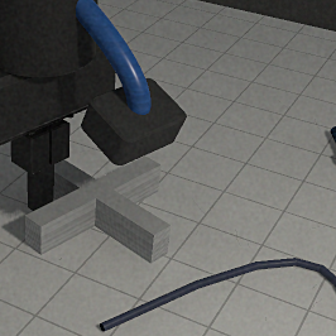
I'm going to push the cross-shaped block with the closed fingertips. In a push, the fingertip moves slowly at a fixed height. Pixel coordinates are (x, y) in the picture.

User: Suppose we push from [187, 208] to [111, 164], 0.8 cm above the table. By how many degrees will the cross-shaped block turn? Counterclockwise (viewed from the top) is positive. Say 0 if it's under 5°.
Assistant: 36
